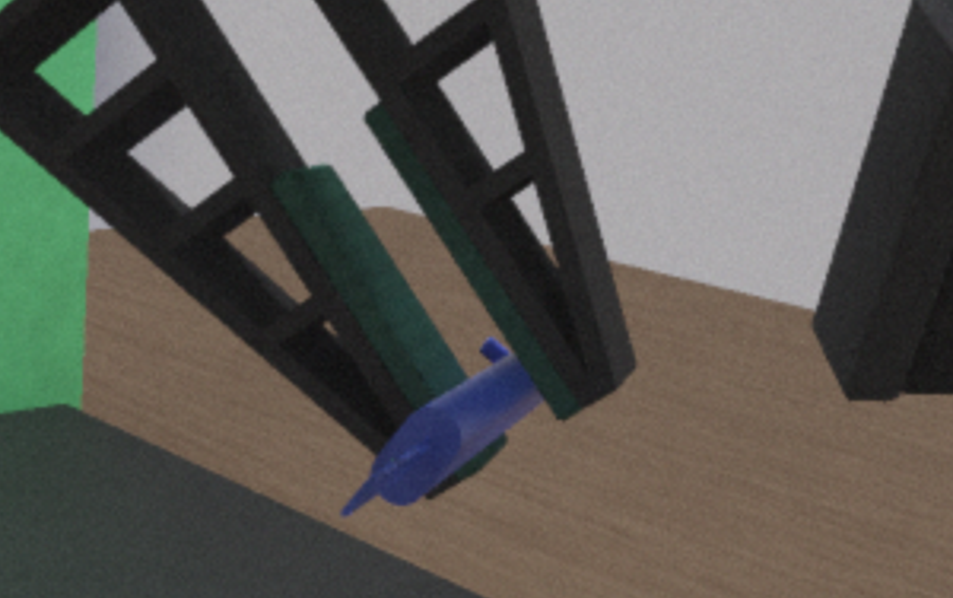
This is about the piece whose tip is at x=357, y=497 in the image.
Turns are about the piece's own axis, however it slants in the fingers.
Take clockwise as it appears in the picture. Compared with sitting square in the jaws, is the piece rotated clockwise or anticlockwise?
anticlockwise
